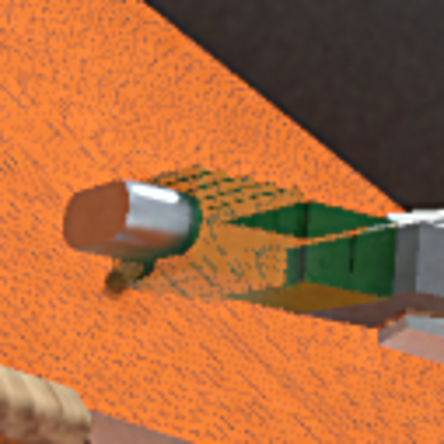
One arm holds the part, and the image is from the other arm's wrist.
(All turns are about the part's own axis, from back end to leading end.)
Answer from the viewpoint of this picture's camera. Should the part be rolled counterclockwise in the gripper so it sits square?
yes

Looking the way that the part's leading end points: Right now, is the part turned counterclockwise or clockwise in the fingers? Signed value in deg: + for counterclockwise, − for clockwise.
17

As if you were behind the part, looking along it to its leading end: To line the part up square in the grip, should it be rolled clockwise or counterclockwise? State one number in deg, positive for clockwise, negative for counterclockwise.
17

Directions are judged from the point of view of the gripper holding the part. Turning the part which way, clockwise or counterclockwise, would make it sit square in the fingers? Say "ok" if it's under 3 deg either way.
clockwise
